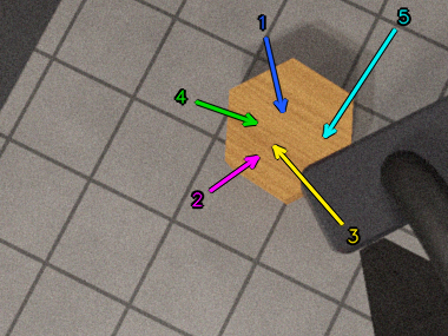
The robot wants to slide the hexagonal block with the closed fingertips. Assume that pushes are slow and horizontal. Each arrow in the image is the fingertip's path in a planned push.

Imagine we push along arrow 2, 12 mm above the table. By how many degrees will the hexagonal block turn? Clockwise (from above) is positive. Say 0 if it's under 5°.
0
